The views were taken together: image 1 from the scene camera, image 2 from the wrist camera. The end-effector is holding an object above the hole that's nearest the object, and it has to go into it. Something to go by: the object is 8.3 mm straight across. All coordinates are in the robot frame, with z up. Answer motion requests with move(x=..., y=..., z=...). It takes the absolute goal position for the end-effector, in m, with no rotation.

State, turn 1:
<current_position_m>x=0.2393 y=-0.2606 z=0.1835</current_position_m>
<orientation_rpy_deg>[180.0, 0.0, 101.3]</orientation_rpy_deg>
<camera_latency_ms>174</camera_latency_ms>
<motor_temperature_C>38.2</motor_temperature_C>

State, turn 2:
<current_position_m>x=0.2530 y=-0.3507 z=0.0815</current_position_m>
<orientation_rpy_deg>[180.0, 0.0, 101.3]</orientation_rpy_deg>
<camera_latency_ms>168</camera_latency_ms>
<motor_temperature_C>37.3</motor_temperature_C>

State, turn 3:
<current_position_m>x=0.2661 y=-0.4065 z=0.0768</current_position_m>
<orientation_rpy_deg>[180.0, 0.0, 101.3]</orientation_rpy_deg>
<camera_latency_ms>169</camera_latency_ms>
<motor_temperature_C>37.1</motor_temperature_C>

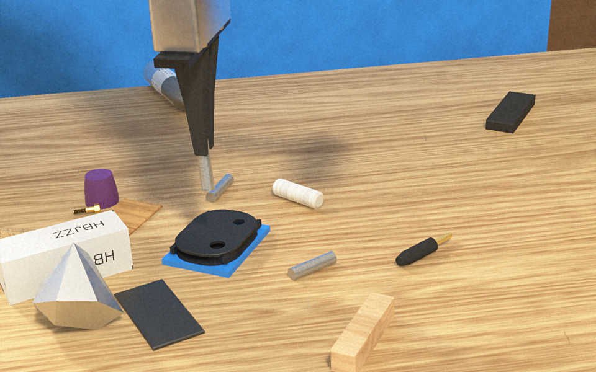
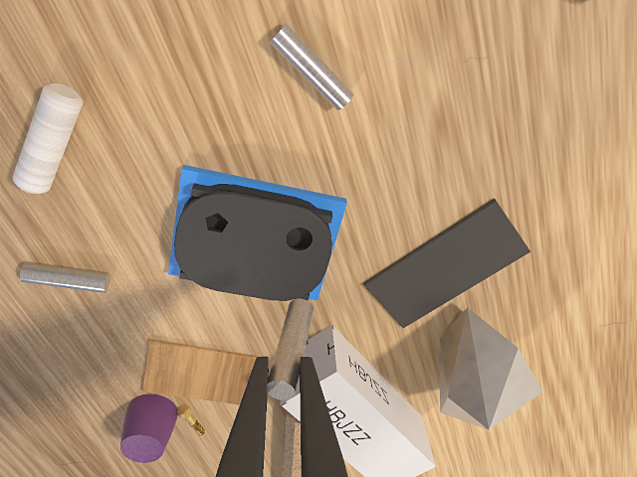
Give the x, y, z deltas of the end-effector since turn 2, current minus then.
x=0.0131 y=-0.0558 z=-0.0047

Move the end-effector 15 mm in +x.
move(x=0.2811, y=-0.4065, z=0.0768)
